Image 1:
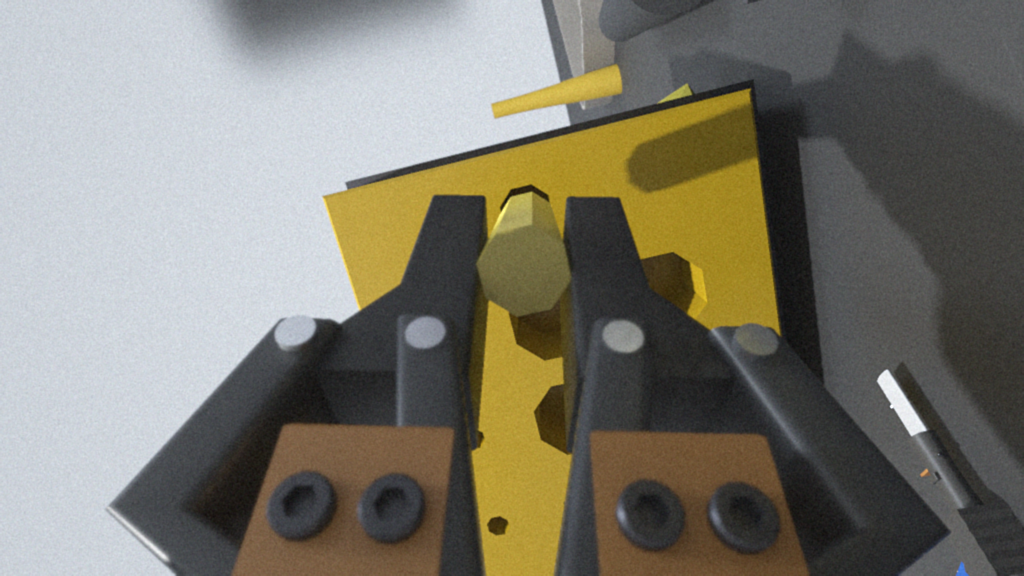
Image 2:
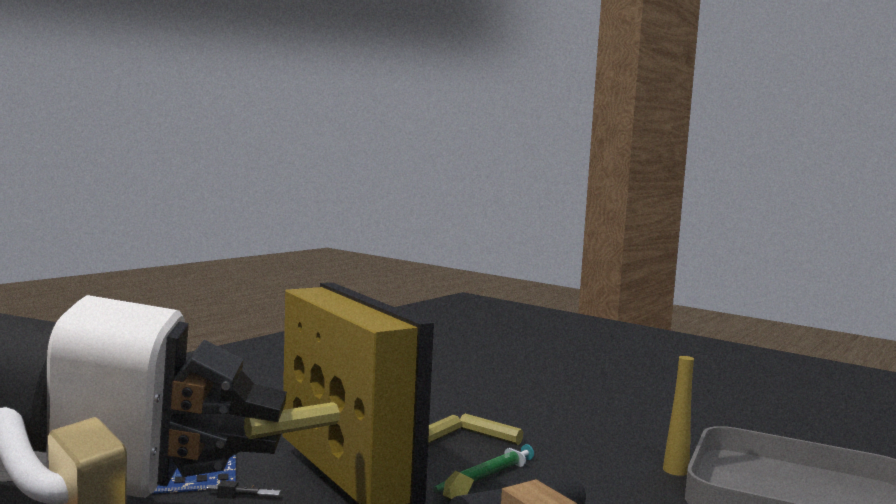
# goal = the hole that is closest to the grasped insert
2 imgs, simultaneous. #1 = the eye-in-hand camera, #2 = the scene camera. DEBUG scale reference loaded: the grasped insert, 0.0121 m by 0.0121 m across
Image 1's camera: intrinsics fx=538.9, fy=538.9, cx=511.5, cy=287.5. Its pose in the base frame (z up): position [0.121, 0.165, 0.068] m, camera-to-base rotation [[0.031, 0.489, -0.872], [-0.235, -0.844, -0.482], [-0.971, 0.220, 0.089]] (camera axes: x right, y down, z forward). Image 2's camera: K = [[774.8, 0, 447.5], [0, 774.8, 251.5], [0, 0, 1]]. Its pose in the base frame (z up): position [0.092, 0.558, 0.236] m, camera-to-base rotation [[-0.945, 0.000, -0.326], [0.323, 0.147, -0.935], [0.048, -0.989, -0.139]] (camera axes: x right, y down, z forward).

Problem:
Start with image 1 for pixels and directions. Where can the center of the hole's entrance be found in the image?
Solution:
[526, 211]

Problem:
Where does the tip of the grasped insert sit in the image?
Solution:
[527, 219]

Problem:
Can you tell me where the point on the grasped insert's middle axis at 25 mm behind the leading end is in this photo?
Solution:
[526, 237]

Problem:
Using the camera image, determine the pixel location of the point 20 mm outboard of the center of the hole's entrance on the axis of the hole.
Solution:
[526, 221]

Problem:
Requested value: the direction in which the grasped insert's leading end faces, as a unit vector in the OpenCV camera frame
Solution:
[0.04, -0.25, 0.97]

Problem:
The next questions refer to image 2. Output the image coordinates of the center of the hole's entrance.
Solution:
[359, 408]

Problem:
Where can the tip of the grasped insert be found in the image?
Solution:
[334, 413]

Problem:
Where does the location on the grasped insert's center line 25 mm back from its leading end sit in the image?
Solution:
[295, 419]

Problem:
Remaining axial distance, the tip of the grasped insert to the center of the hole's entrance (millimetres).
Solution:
16.3 mm

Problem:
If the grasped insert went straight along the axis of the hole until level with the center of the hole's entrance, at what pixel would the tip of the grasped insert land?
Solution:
[359, 409]

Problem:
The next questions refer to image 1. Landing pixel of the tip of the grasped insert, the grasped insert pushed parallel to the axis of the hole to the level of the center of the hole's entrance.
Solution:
[527, 211]
